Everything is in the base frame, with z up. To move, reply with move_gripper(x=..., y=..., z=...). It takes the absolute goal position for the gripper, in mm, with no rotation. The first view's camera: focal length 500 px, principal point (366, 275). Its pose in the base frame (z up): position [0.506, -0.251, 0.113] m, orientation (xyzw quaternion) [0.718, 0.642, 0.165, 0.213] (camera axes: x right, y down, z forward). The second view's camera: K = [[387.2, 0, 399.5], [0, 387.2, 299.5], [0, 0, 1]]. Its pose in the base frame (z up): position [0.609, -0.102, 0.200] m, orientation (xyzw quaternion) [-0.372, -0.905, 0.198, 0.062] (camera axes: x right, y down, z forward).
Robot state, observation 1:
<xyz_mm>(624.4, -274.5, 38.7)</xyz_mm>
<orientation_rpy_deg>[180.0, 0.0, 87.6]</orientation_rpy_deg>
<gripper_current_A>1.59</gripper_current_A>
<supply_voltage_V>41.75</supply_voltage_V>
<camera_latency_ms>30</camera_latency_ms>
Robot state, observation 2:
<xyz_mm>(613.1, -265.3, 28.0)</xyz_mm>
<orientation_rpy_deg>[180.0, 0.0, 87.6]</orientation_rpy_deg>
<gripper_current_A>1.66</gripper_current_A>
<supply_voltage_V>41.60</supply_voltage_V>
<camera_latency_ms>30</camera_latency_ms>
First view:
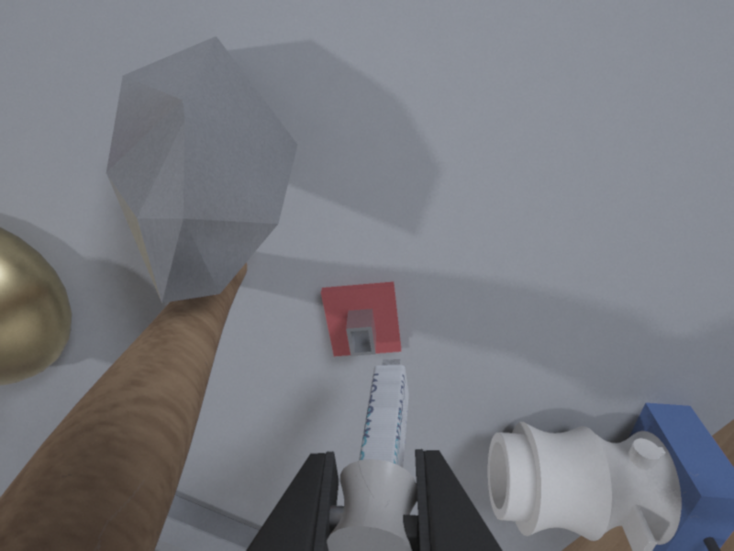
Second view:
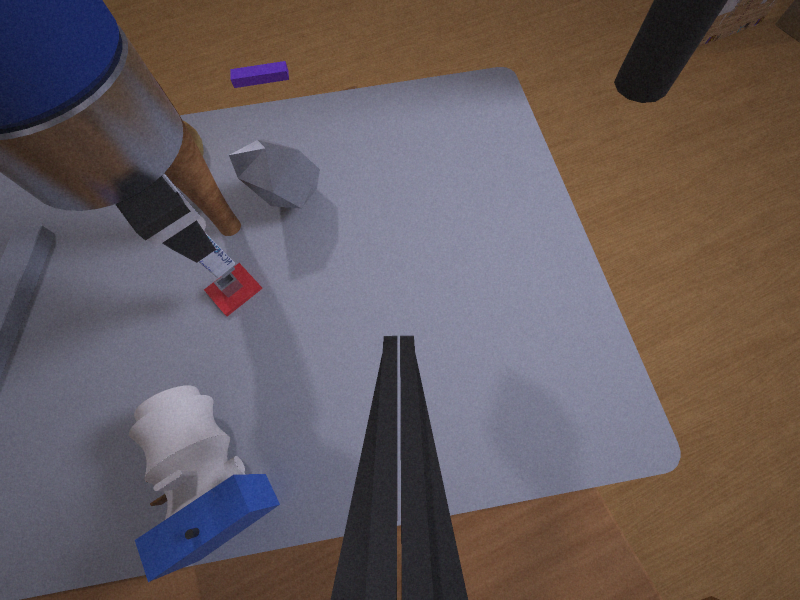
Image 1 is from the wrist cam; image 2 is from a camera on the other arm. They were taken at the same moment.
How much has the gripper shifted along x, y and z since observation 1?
(-11.3, 9.2, -10.7)

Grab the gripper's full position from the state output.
(613.1, -265.3, 28.0)
